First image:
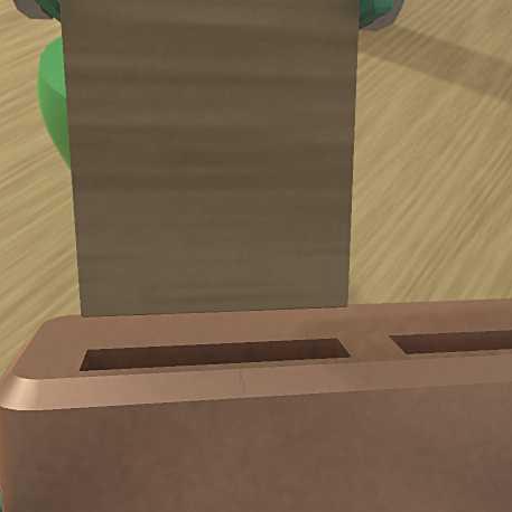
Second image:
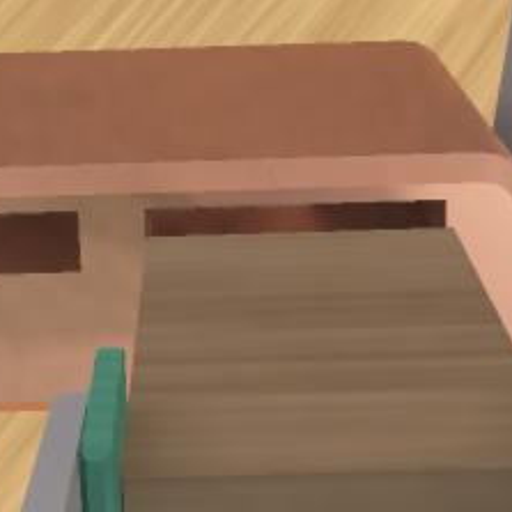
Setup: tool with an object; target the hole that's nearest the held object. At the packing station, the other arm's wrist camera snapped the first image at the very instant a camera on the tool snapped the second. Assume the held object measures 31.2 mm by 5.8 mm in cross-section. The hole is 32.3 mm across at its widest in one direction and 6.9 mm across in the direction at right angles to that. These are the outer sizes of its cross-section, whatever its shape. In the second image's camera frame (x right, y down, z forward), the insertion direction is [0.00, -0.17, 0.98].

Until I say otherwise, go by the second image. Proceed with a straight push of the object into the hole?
Yes. It's lined up and straight, so guide it straight in.
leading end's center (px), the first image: (217, 305)
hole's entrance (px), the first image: (218, 353)
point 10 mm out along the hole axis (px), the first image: (217, 275)
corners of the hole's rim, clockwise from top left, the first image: (87, 349), (337, 338), (351, 357), (78, 371)
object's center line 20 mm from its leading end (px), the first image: (215, 138)
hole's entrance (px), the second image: (296, 234)
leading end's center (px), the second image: (300, 258)
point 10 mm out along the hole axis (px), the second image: (303, 274)
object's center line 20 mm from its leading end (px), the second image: (318, 353)
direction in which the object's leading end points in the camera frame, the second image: [0.00, -0.17, 0.98]
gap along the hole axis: 6.2 mm
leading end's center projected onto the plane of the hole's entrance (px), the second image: (296, 234)
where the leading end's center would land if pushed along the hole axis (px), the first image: (218, 353)
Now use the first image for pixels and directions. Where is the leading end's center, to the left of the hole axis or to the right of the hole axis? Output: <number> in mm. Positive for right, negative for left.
0.0
